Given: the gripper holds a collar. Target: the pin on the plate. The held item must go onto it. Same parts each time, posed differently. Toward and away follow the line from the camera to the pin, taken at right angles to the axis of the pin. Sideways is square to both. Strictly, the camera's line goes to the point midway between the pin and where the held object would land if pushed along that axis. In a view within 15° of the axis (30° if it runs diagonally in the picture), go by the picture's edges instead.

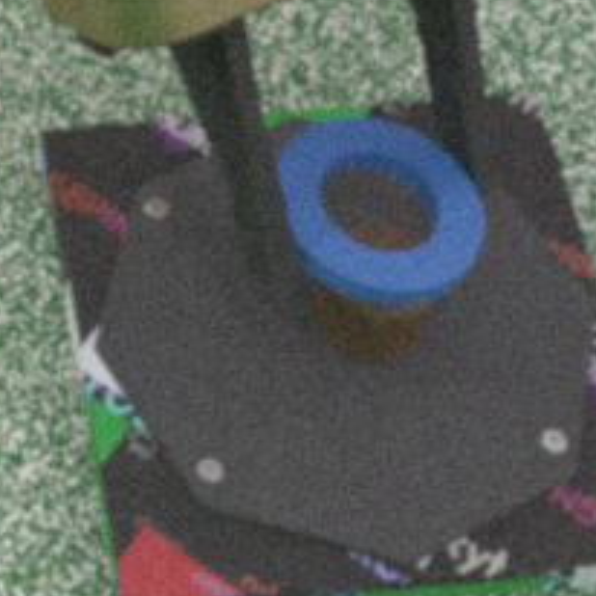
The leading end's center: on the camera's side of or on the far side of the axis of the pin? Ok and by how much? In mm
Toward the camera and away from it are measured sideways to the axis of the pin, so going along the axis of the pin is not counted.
Far side, 7.5 mm

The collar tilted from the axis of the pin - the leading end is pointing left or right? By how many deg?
Left, 5.6°
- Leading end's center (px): [372, 216]

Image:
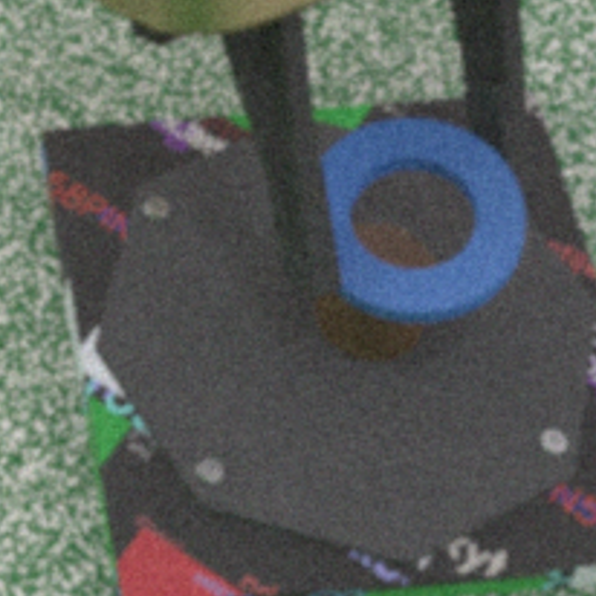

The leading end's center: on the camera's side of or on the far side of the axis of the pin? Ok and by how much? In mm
Far side, 4.4 mm

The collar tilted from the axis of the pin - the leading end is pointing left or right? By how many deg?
Right, 7.6°
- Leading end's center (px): [412, 224]

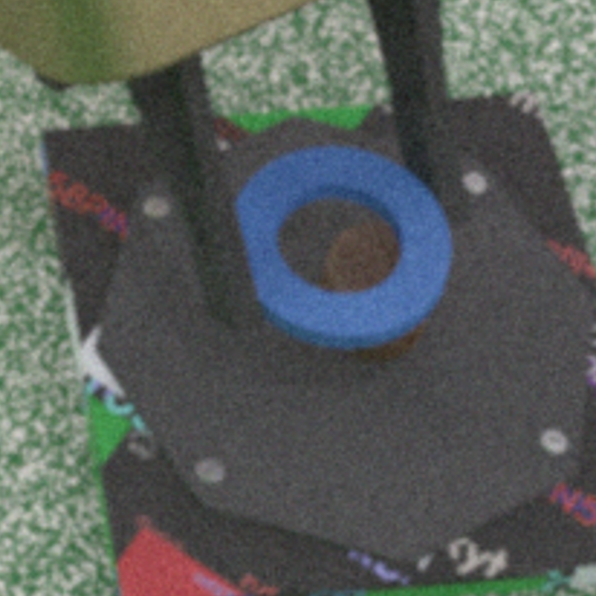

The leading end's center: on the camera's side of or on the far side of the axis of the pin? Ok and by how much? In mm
Camera's side, 8.5 mm

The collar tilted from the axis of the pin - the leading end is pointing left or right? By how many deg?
Right, 2.9°
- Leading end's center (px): [337, 251]

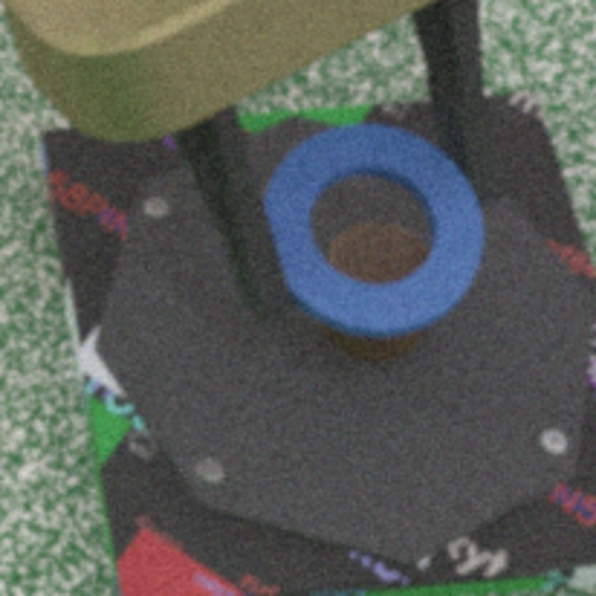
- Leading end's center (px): [369, 233]

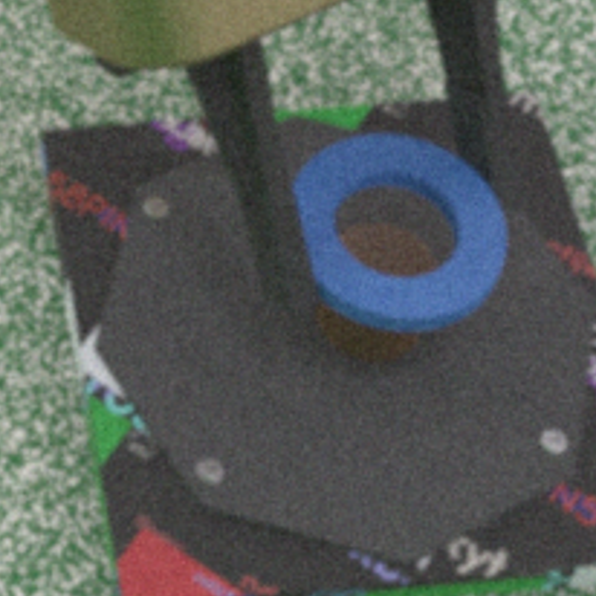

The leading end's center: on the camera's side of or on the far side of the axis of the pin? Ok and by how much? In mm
0.0 mm

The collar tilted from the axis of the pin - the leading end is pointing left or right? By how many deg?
0.0°
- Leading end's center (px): [392, 237]

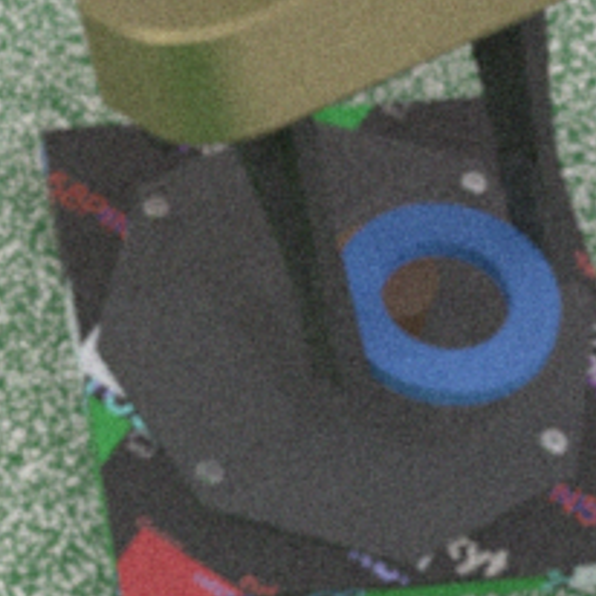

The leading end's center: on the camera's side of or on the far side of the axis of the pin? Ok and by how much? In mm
Camera's side, 12.5 mm

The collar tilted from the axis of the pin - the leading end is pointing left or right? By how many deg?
Right, 4.8°
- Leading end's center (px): [443, 309]

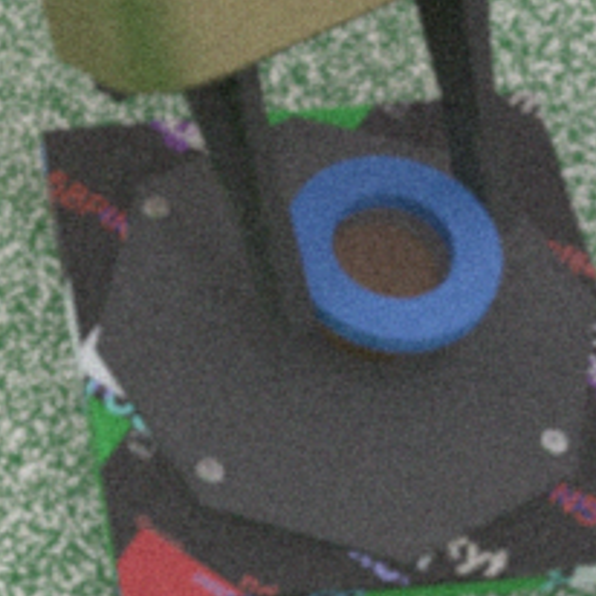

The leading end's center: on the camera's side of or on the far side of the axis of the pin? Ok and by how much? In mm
Far side, 0.6 mm

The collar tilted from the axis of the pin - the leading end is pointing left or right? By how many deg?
Left, 0.2°
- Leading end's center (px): [388, 258]

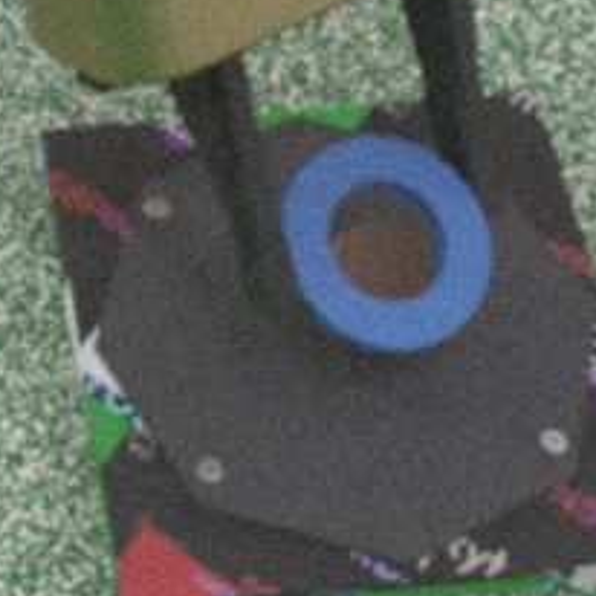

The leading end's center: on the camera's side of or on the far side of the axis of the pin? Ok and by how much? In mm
Camera's side, 1.8 mm

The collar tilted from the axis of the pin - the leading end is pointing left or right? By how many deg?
Left, 16.3°
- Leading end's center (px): [378, 246]
